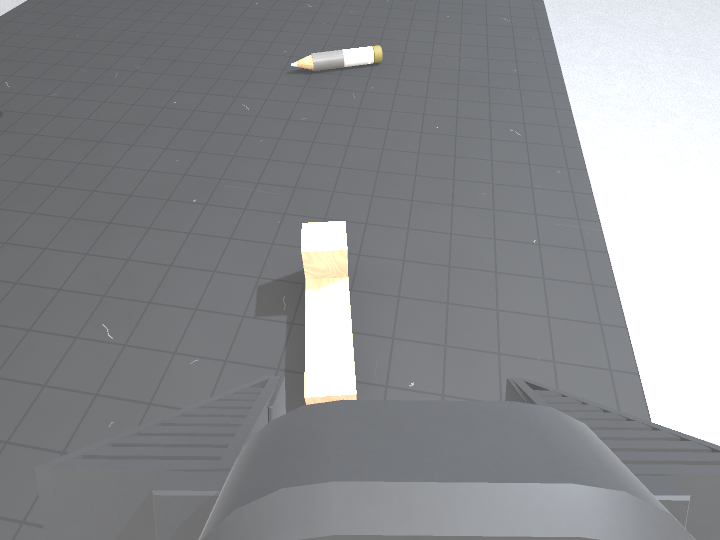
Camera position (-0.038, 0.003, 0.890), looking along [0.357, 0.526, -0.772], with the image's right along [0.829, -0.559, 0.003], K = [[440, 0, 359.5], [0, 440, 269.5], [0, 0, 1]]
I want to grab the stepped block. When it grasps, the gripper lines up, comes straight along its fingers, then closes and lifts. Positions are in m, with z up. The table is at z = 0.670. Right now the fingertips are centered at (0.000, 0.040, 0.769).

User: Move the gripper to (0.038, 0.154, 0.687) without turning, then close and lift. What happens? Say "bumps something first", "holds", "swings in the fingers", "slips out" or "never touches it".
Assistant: holds
